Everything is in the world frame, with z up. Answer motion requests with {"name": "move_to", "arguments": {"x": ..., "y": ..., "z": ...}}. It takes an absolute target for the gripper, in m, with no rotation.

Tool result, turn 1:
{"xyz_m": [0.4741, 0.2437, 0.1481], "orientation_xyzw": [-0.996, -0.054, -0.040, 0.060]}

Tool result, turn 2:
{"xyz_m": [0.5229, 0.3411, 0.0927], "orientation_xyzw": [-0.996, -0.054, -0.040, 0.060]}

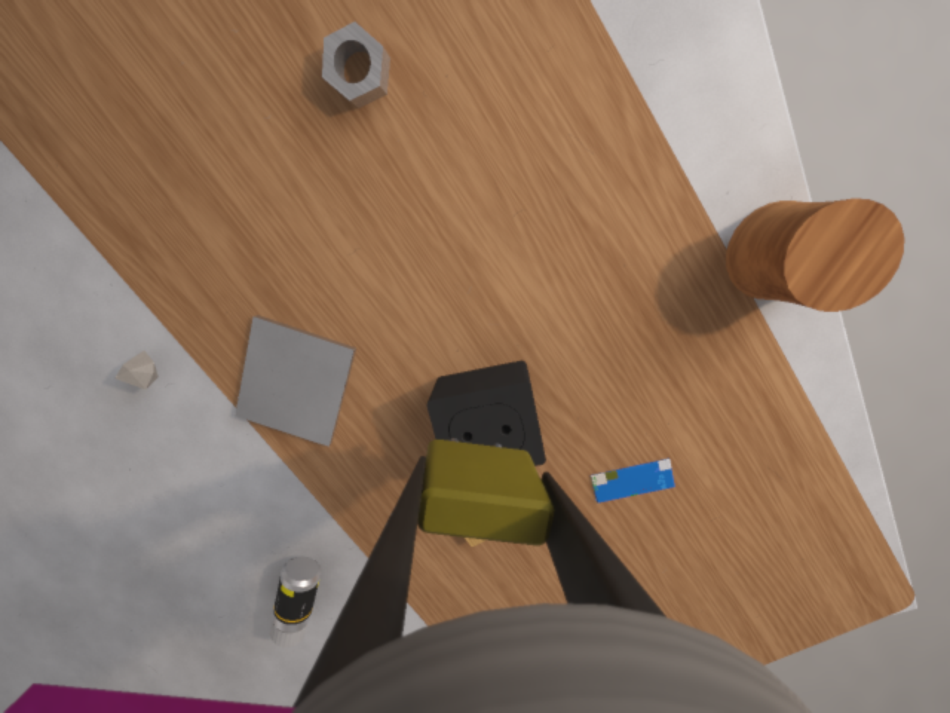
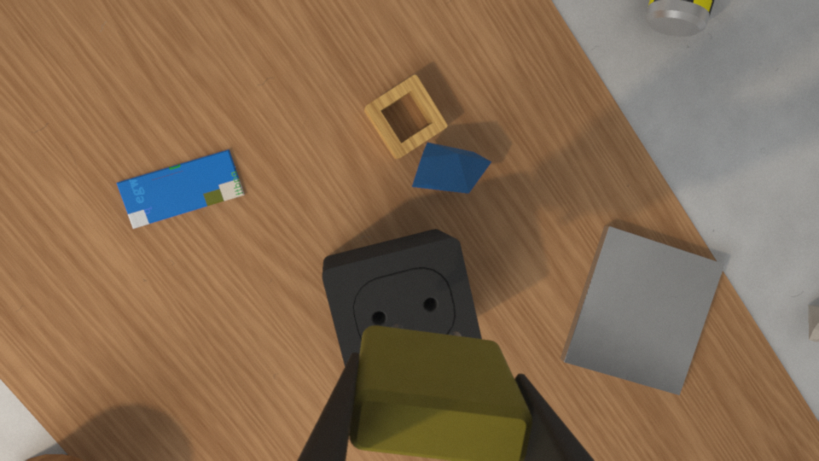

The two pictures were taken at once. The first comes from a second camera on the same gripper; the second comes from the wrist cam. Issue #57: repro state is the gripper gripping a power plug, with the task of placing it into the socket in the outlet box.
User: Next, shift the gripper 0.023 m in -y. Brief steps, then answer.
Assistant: Now at [0.5229, 0.3411, 0.0927]
Move by [0.0000, -0.0230, 0.0000]
x: 0.5229 + 0.0000 = 0.5229
y: 0.3411 - 0.0230 = 0.3181
z: 0.0927 + 0.0000 = 0.0927
Final answer: {"name": "move_to", "arguments": {"x": 0.5229, "y": 0.3181, "z": 0.0927}}

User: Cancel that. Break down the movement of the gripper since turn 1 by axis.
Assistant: [0.0488, 0.0974, -0.0554]

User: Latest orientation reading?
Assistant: [-0.996, -0.054, -0.040, 0.060]
